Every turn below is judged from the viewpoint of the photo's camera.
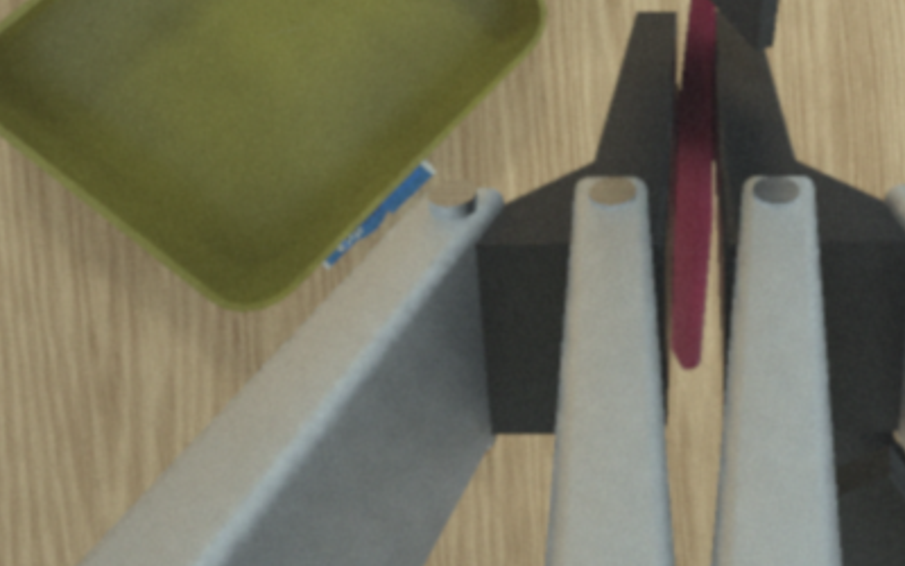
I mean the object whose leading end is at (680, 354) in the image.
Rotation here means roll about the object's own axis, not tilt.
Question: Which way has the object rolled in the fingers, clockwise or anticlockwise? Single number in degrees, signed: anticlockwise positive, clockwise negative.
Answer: 30
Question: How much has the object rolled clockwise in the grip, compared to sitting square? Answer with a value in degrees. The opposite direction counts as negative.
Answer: -30
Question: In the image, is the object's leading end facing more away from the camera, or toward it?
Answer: away
